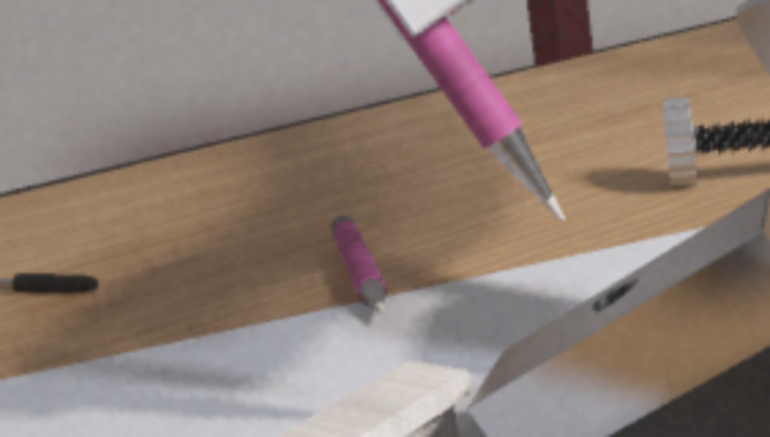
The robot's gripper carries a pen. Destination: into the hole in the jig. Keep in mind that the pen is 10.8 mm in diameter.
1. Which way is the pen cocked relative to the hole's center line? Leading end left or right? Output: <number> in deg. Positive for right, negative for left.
0
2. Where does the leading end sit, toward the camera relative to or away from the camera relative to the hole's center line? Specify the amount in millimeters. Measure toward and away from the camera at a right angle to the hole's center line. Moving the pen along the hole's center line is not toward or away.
Unclear from this view: probably between 11.0 mm toward and 3.0 mm away. A closer look or another angle would help.
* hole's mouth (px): [613, 295]
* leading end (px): [562, 220]
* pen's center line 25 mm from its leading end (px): [501, 134]
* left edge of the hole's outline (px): [591, 311]
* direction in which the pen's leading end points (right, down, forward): [0.58, 0.81, 0.08]
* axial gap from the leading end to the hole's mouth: 21.9 mm
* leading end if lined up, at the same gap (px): [560, 221]
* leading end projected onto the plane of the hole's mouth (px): [615, 294]
